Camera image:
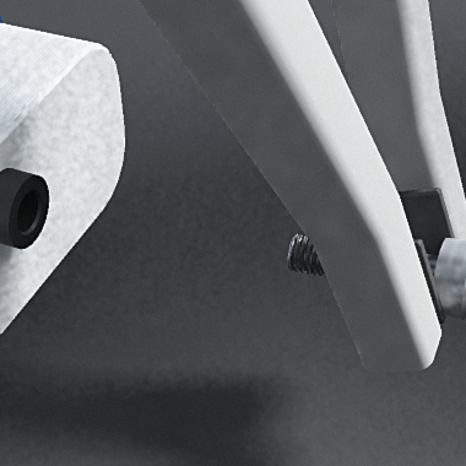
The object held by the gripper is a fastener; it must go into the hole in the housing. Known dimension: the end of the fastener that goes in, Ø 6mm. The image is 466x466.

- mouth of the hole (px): (29, 212)
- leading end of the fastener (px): (293, 252)
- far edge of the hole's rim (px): (39, 214)
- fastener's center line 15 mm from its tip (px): (390, 268)
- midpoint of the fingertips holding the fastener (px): (420, 296)
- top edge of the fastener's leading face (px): (296, 233)
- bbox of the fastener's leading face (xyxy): [287, 233, 299, 270]
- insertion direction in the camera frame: [-0.88, -0.28, 0.40]
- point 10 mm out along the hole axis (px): (82, 227)
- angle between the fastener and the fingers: 106 deg
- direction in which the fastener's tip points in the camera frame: [-0.91, -0.19, 0.37]
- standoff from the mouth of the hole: 43 mm
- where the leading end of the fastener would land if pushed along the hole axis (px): (54, 188)

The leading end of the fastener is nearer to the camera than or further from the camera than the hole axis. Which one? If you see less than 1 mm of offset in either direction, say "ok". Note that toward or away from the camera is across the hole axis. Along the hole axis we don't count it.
further

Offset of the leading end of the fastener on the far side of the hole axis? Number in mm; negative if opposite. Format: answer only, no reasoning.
6

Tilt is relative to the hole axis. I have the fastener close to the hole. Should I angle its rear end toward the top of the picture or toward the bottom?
Bottom

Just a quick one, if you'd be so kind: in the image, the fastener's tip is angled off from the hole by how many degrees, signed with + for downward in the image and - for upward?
+5°

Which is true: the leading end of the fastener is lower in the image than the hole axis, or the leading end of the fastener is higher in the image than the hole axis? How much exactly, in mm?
5 mm higher
